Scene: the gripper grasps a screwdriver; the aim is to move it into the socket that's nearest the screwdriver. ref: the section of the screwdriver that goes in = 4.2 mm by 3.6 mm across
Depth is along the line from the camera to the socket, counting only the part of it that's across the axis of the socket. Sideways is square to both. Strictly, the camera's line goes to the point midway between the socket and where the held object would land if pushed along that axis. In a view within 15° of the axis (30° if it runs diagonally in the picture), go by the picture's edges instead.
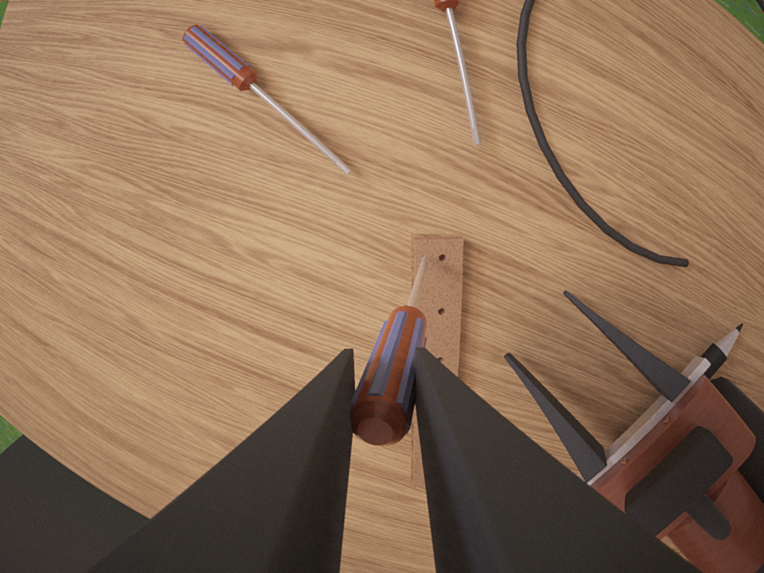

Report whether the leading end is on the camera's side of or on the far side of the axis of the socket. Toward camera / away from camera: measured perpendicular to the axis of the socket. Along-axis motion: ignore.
Camera's side
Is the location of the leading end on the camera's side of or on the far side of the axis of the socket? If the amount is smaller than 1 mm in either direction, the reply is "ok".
Camera's side
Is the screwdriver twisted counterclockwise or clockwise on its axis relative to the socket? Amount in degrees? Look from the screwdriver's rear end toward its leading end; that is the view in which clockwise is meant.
Hard to tell from this view: probably between 23° clockwise and 12° counterclockwise. I'd look again from closer, or from another side.
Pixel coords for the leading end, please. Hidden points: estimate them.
(425, 258)
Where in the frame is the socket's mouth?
(442, 258)
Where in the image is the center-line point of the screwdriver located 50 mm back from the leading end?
(416, 289)
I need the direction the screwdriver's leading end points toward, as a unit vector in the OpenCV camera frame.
[0.18, -0.34, 0.92]
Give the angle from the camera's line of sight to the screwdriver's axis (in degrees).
17°
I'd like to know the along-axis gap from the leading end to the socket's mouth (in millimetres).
7.1 mm
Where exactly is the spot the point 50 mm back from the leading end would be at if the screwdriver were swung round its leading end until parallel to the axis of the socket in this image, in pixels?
(437, 286)
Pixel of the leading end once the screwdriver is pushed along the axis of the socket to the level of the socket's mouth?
(424, 255)
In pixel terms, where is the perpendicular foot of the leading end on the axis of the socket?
(444, 261)
